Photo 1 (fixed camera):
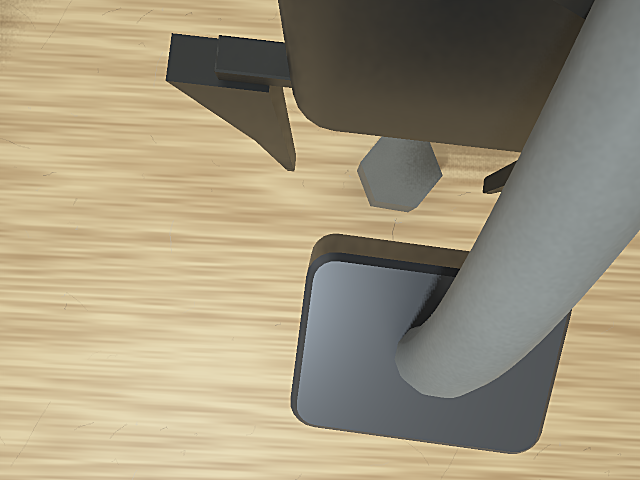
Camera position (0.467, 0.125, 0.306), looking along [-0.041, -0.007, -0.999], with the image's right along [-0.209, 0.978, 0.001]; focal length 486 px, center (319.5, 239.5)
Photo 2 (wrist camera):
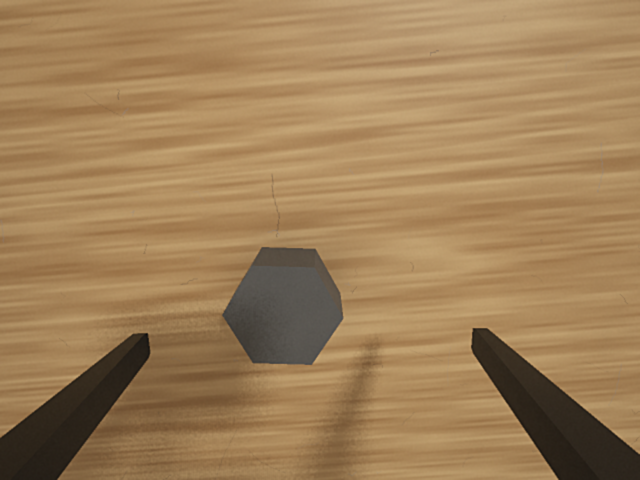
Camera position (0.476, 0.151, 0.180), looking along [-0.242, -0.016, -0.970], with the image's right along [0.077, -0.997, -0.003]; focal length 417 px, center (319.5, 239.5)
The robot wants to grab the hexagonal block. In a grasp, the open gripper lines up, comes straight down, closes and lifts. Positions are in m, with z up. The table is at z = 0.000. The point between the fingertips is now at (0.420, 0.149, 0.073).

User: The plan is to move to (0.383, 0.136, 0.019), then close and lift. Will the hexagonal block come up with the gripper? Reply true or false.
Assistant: false
